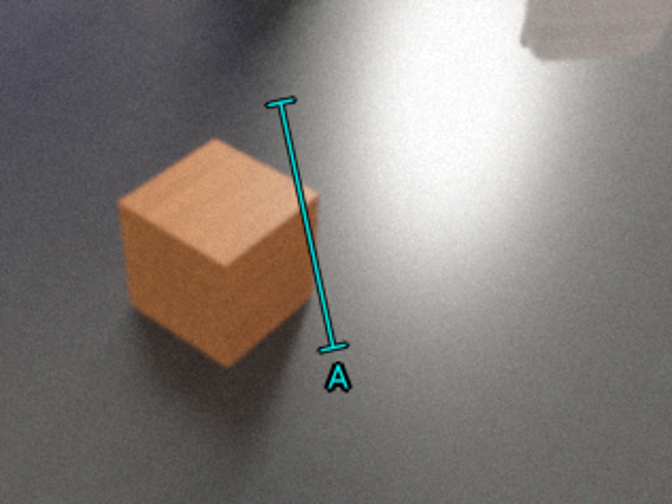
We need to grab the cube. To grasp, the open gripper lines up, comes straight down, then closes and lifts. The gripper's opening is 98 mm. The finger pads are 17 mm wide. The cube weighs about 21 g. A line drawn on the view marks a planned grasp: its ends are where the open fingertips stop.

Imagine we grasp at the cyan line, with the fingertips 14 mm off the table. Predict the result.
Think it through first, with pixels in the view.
Open fingertips: (280, 102) and (333, 347)
Way in: clear.
The fingers overlap it by 19 mm from their tips.
They meet a corner or a slope.
That's too steep for friction to hold.
Answer: It slips out as the fingers close.
